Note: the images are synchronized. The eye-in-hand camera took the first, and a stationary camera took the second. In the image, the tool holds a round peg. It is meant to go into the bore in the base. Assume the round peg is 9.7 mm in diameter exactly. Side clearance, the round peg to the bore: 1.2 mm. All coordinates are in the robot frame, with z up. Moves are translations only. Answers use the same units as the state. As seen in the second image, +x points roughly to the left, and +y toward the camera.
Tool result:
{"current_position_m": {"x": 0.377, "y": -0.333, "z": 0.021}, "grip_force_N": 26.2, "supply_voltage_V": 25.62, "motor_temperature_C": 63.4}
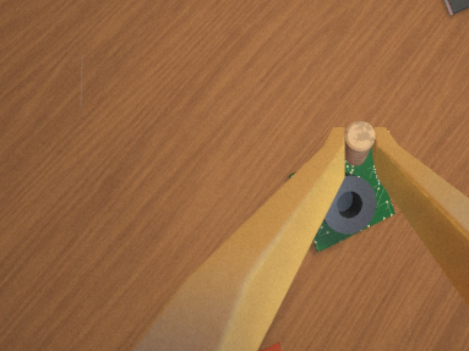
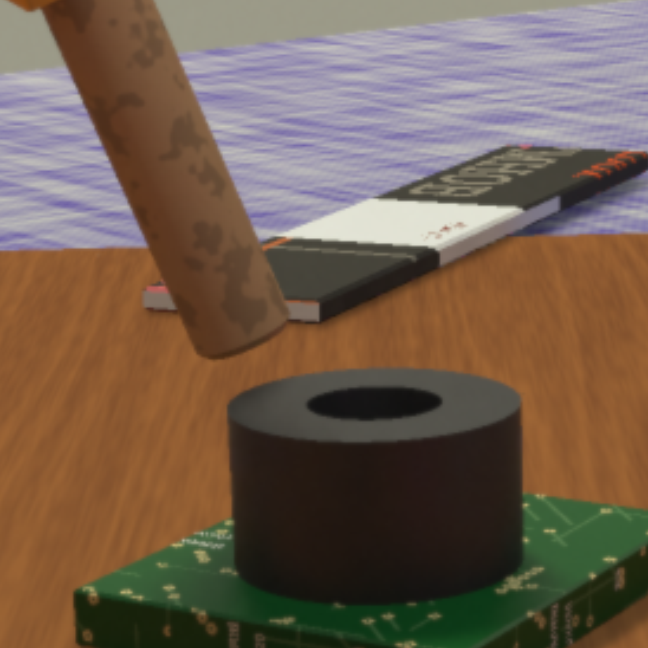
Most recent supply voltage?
25.62 V

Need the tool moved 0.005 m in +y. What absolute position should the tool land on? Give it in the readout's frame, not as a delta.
{"x": 0.377, "y": -0.328, "z": 0.021}

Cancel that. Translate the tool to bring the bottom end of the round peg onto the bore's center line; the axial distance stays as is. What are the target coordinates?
{"x": 0.363, "y": -0.315, "z": 0.021}
